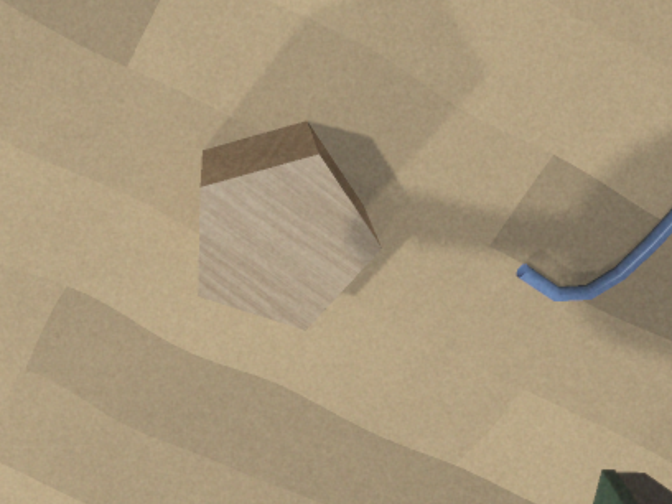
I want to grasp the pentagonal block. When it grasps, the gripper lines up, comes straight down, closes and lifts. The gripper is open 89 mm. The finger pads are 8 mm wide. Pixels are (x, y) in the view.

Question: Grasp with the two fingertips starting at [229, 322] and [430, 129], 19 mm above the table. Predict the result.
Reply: It's held firmly, and lifts cleanly.
